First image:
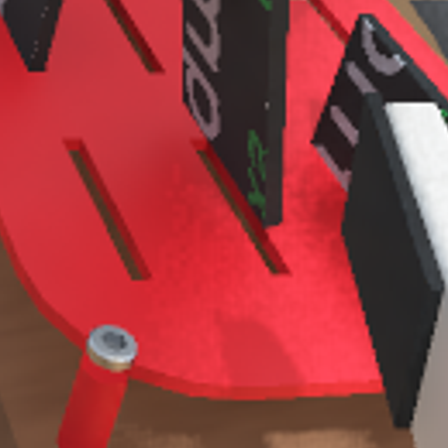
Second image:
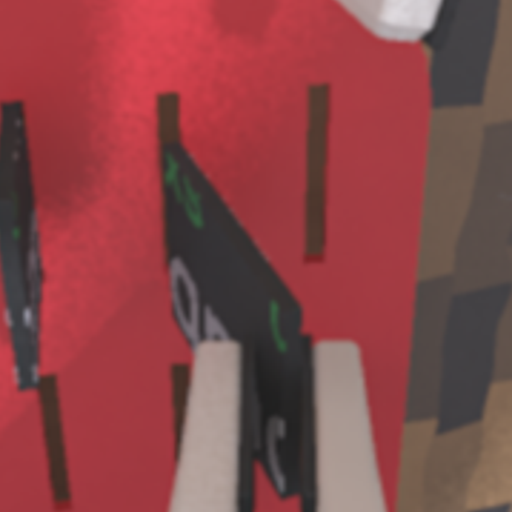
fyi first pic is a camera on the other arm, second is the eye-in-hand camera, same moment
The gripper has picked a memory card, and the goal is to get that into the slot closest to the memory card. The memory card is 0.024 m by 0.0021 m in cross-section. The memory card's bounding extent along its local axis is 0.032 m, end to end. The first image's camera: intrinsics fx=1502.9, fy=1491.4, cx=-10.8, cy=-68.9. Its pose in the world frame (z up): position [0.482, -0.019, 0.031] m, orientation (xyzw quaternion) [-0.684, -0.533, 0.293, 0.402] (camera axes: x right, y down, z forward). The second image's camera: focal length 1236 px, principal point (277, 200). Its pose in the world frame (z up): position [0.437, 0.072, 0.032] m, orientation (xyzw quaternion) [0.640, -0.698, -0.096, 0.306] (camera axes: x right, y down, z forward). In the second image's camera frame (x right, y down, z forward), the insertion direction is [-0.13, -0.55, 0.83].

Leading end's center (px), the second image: (175, 231)
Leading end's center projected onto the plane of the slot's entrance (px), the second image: (174, 218)
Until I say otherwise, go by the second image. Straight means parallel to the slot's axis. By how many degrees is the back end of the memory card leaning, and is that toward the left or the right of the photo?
16°, toward the right.
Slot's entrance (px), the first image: (237, 203)
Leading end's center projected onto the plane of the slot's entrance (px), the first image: (222, 180)
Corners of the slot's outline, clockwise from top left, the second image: (155, 92), (179, 91), (186, 272), (165, 274)
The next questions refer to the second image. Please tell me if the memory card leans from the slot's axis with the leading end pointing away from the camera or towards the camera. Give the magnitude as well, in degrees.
Towards, 1°
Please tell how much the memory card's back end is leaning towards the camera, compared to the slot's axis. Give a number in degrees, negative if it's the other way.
-1
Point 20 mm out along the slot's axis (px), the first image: (288, 61)
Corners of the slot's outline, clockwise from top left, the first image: (188, 139), (207, 139), (293, 275), (272, 275)
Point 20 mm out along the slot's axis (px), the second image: (183, 294)
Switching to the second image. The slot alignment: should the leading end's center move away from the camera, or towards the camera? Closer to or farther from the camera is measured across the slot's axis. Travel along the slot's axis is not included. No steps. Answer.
Towards
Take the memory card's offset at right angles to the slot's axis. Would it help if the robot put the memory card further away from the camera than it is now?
No
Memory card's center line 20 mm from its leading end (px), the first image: (231, 23)
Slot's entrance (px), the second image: (171, 187)
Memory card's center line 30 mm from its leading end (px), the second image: (283, 397)
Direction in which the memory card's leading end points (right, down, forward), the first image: [0.08, 0.85, 0.53]
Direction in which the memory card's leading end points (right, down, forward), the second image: [-0.41, -0.51, 0.76]
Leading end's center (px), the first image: (229, 161)
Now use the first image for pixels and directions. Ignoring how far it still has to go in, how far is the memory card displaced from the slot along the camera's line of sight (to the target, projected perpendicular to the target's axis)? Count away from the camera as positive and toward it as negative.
+3.5 mm
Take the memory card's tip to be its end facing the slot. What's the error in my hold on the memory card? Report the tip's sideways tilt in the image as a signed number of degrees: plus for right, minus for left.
14°
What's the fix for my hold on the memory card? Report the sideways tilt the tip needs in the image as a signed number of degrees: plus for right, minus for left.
-14°
